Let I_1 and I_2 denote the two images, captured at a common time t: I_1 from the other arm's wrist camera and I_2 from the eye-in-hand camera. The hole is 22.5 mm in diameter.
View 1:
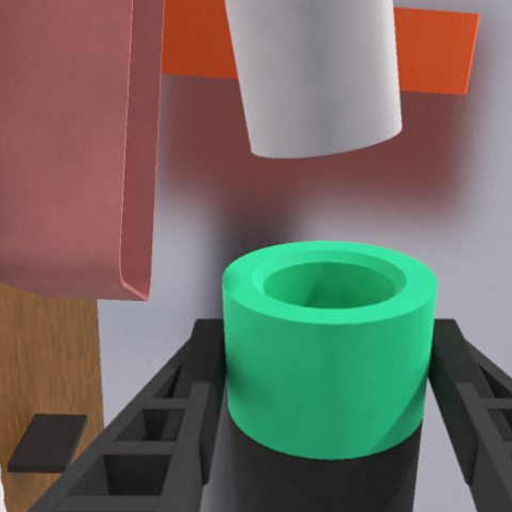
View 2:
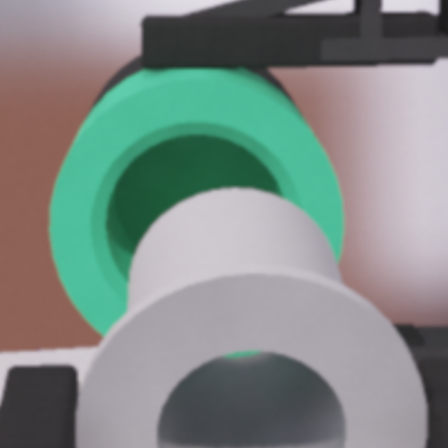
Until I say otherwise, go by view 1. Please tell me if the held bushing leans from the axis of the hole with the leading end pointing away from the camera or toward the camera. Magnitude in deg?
away, 1.3°
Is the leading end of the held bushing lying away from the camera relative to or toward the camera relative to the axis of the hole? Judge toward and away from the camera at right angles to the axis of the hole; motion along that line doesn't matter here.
toward
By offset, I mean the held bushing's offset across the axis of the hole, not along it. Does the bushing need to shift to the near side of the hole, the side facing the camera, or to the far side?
far
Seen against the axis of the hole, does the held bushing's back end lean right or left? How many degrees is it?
left, 8.6°
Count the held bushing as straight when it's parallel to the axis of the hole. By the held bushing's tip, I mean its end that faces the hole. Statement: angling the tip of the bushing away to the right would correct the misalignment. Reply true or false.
false
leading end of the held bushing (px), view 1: x=325, y=137
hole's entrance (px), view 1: x=329, y=276
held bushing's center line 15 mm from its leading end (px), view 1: x=311, y=27
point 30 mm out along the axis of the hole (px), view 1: x=334, y=88
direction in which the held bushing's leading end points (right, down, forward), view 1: [0.15, 0.88, 0.45]
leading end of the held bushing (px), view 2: x=233, y=288
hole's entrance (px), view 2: x=196, y=228
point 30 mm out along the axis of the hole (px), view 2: x=199, y=292
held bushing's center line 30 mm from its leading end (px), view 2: x=250, y=427
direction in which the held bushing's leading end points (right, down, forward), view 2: [-0.01, -0.46, 0.89]
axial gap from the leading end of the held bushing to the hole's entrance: 23.6 mm
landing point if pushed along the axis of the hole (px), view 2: x=227, y=239
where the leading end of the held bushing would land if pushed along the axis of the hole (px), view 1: x=321, y=285
